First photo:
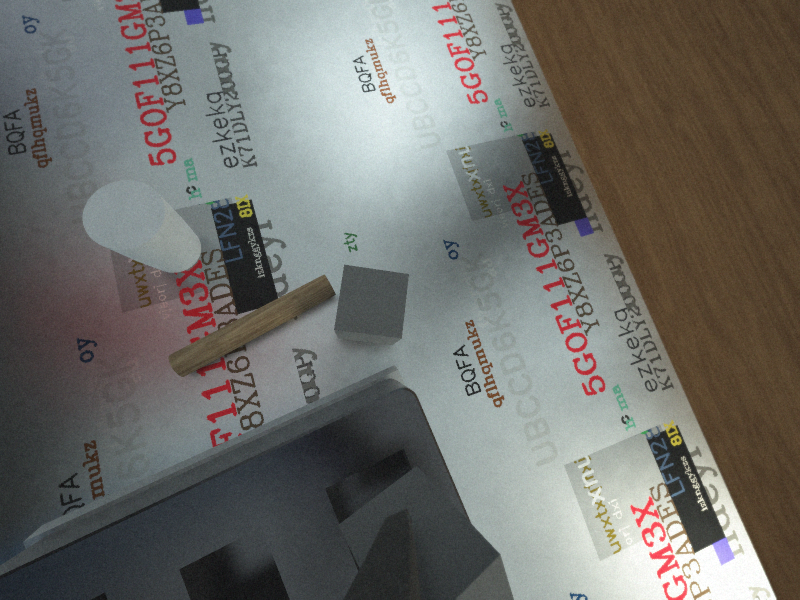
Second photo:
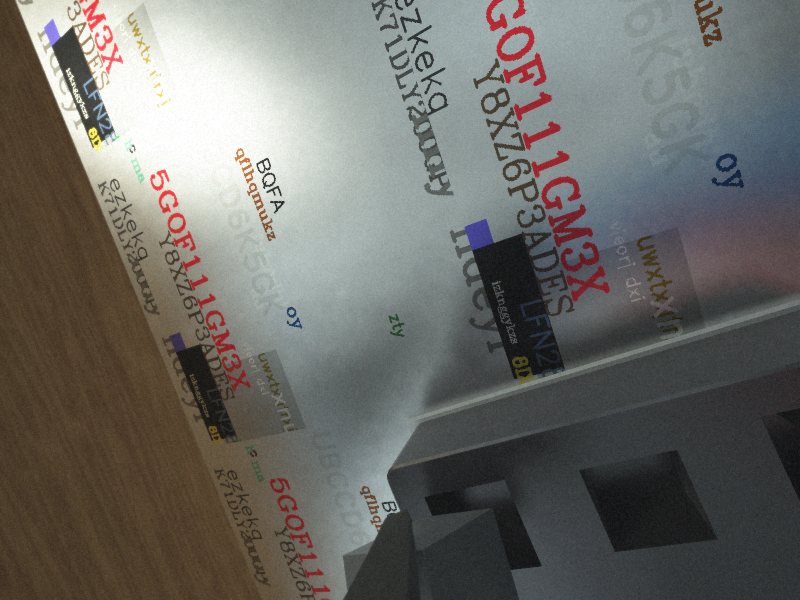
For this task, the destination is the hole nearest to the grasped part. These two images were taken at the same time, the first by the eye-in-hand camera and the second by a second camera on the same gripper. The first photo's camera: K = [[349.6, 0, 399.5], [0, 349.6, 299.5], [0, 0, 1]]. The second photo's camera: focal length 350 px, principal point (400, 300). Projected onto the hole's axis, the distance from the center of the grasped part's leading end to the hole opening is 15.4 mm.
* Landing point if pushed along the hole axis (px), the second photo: (474, 531)
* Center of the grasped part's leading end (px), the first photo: (393, 524)
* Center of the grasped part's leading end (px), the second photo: (467, 564)
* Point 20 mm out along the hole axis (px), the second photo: (472, 574)
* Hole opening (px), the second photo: (480, 530)

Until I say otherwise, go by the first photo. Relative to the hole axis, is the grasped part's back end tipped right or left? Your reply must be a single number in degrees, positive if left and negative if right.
-16
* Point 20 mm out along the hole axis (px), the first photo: (388, 536)

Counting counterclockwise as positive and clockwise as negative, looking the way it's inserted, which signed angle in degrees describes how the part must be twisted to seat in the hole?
-2°

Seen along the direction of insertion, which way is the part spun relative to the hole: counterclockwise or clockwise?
It's spun counterclockwise.
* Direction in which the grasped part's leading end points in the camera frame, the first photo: [-0.49, -0.16, 0.85]
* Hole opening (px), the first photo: (381, 508)

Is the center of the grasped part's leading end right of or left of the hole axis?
Right

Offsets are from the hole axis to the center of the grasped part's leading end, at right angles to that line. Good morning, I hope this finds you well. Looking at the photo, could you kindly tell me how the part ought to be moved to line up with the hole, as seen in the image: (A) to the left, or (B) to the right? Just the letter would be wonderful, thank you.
A
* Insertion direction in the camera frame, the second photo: [0.33, -0.11, 0.94]
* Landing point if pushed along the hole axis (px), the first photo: (387, 505)
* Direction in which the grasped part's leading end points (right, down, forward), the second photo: [0.64, 0.18, 0.75]

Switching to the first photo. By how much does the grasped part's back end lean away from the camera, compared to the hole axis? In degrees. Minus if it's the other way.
22

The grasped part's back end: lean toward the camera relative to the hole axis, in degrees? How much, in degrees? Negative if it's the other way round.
-22

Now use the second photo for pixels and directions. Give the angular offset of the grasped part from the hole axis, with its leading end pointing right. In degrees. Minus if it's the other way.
23

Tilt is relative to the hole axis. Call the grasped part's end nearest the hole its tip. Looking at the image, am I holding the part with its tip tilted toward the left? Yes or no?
No
